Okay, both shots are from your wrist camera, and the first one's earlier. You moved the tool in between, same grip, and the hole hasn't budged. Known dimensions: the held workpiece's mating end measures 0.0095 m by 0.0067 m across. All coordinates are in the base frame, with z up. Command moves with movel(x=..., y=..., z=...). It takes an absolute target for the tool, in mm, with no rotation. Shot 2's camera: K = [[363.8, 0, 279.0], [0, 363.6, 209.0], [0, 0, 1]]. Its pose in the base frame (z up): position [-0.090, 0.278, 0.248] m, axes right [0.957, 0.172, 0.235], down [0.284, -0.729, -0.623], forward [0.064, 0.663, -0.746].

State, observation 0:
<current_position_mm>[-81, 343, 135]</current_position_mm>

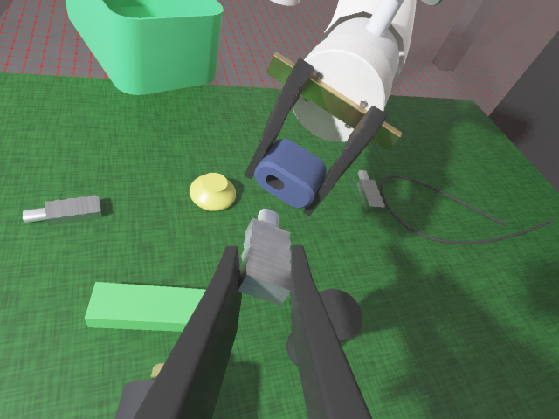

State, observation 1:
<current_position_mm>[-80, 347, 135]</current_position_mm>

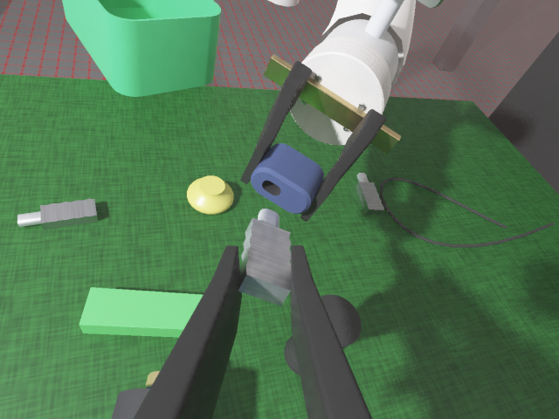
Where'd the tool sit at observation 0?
[-81, 343, 135]
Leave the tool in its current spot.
movel(x=-80, y=347, z=135)
